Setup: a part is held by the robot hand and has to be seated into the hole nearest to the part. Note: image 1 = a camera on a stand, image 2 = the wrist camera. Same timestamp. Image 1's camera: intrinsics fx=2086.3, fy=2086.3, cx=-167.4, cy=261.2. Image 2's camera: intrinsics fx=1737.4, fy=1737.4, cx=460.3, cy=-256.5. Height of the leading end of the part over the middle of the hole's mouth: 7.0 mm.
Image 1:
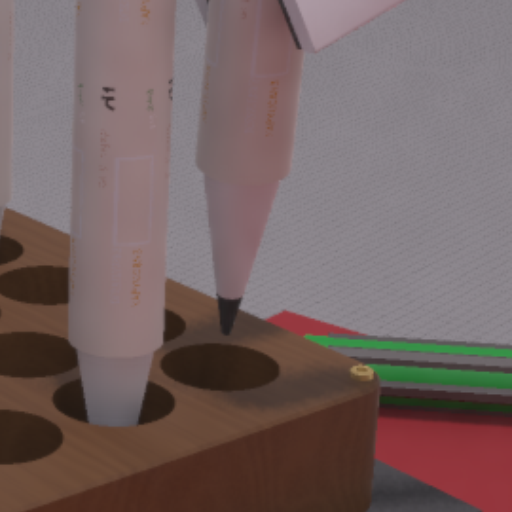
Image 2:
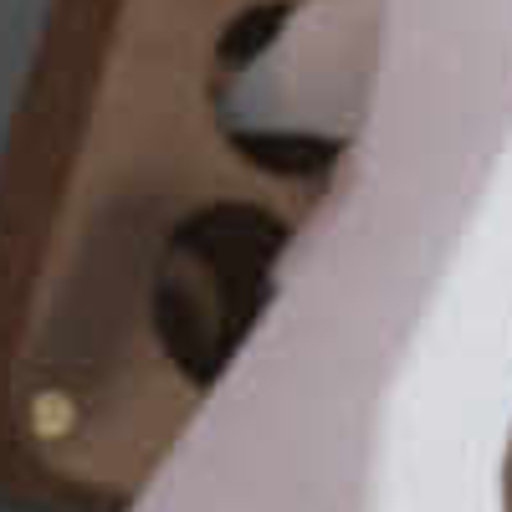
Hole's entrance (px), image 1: (219, 366)
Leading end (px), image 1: (225, 332)
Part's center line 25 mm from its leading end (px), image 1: (237, 221)
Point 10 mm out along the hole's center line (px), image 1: (222, 319)
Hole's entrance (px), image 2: (236, 296)
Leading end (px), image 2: (263, 297)
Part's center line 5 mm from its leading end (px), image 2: (280, 287)
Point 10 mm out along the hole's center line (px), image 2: (279, 286)
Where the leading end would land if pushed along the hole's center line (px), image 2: (233, 304)
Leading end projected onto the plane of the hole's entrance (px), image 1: (224, 365)

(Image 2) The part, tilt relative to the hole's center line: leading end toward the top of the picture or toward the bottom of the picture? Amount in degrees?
8 degrees down

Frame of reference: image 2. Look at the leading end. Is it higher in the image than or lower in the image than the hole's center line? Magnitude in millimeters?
0.8 mm lower

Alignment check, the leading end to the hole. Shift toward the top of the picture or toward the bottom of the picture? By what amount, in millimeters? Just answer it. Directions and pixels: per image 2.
0.8 mm up

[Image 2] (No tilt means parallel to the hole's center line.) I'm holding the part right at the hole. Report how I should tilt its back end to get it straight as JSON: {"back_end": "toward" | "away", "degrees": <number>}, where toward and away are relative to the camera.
{"back_end": "away", "degrees": 5}

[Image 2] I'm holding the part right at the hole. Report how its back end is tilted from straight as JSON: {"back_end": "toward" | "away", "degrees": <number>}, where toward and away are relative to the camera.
{"back_end": "toward", "degrees": 5}

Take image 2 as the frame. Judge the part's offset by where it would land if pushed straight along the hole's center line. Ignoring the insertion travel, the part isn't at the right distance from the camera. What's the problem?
It's too close to the camera.
